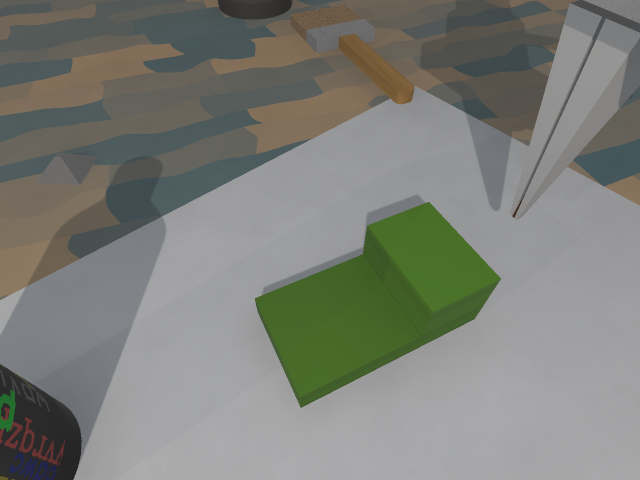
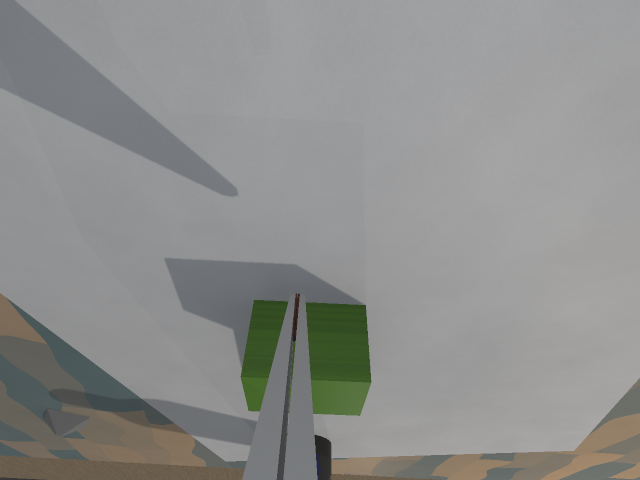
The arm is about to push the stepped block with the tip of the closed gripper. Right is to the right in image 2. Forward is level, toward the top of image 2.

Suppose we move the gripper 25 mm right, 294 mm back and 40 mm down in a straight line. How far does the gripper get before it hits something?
About 43 mm
